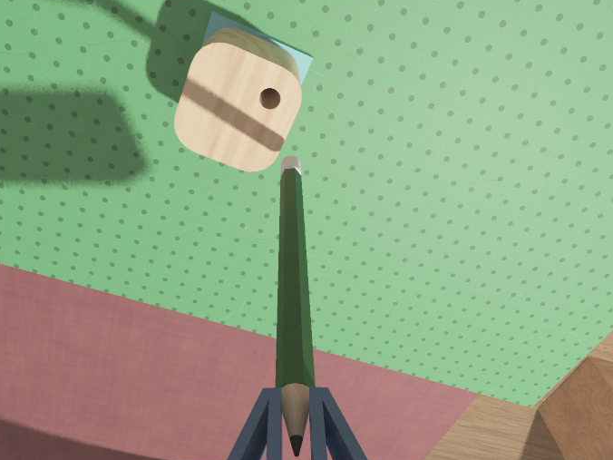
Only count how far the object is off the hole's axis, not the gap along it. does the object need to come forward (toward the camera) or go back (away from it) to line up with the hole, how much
forward, 21.1 mm
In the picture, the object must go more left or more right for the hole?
More left
